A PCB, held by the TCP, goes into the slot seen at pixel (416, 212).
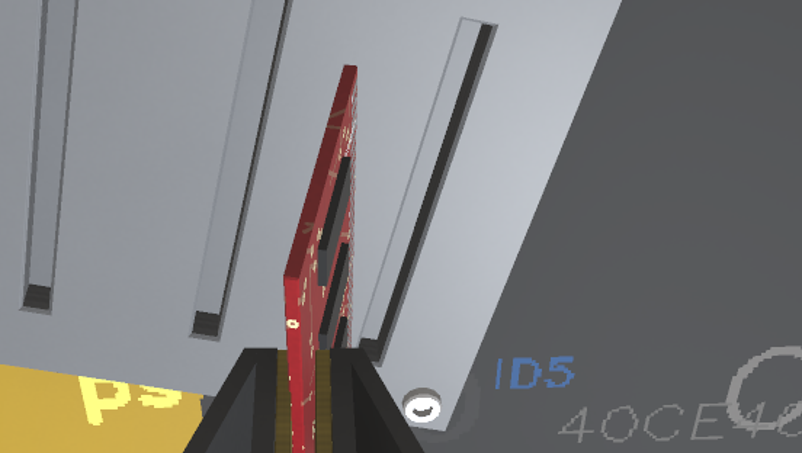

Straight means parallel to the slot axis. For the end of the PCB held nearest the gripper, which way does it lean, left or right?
left
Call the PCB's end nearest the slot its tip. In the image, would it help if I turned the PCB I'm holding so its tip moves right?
No
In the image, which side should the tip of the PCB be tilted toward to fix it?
Left
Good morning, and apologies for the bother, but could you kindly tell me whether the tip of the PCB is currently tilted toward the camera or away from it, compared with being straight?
Toward
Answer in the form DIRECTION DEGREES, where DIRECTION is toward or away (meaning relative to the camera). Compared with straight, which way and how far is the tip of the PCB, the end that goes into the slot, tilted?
toward 9
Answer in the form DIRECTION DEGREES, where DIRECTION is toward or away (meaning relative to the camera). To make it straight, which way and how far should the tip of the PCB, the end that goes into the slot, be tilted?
away 9
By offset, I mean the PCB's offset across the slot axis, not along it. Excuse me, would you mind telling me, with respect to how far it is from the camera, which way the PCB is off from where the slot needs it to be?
Too near the camera
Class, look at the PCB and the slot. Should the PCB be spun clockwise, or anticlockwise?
clockwise
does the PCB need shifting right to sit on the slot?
yes
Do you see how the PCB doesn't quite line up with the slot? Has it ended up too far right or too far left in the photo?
It's ended up too far left.
